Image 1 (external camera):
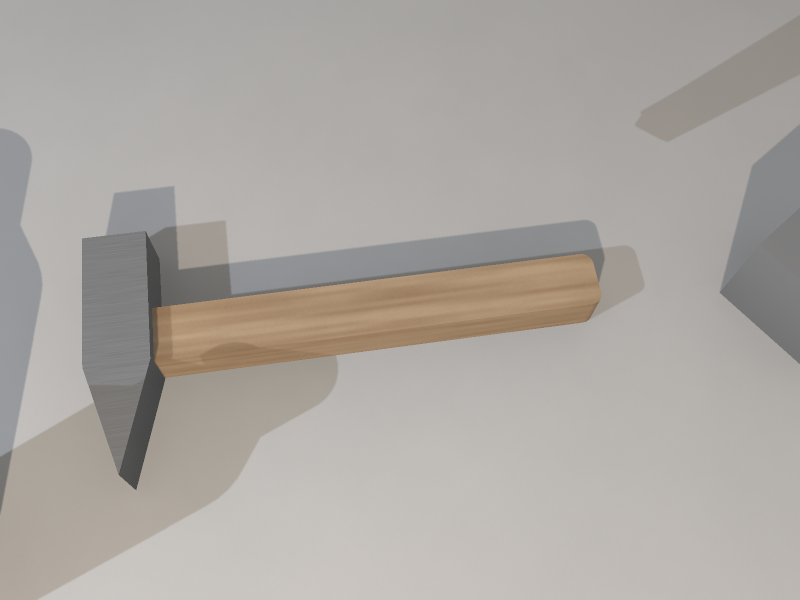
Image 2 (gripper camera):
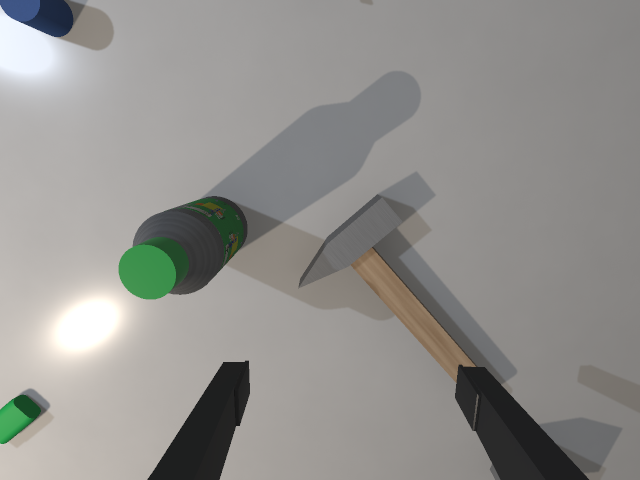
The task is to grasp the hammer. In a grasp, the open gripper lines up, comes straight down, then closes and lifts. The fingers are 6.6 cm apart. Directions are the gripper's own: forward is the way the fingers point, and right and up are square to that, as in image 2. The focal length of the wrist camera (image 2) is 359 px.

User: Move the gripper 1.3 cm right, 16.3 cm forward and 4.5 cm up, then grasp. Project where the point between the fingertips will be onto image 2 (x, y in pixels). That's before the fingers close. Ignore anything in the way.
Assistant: [356, 191]

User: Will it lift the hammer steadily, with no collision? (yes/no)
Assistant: no
